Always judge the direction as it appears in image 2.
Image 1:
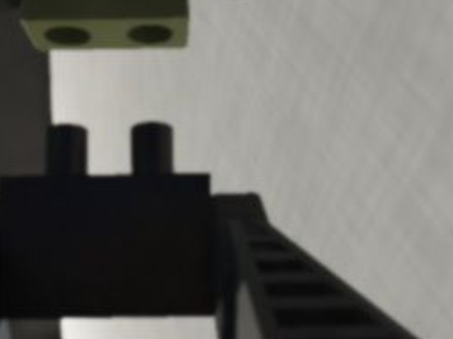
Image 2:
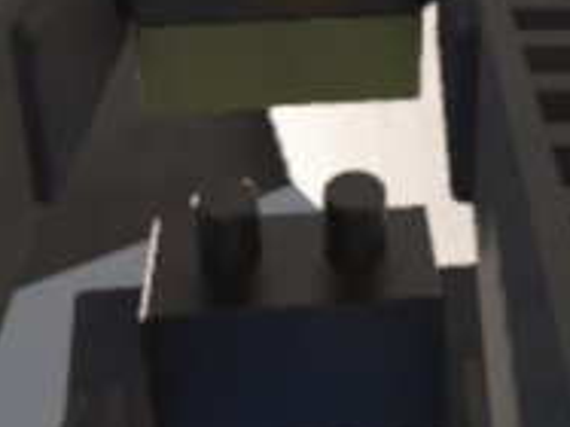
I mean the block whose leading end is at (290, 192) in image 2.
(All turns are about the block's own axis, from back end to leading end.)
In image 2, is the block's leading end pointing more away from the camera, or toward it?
Toward
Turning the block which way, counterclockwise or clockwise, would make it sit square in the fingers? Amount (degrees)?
0.0°
